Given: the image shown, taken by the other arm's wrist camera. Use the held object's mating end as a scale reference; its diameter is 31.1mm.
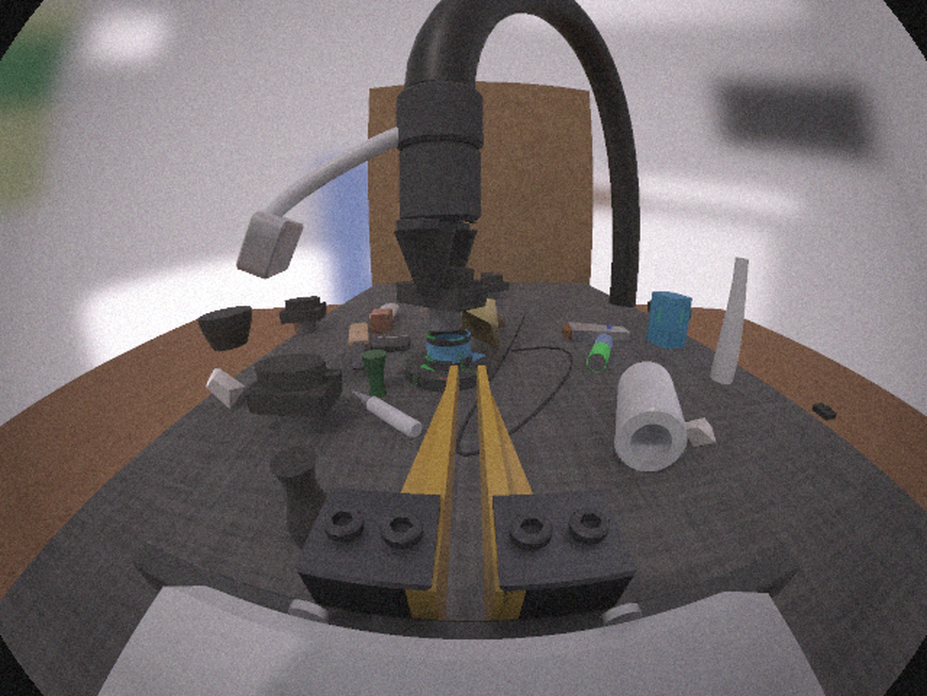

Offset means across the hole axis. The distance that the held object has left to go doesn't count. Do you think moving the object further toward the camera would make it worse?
Yes
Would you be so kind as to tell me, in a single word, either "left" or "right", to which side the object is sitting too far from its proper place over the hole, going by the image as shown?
left
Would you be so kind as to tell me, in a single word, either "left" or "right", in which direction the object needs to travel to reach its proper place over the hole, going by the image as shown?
right
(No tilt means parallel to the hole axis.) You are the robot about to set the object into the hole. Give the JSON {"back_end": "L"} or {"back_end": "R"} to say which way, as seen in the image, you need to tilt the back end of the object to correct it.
{"back_end": "L"}
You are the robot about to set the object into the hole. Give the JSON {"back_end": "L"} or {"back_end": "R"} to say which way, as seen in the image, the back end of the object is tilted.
{"back_end": "R"}
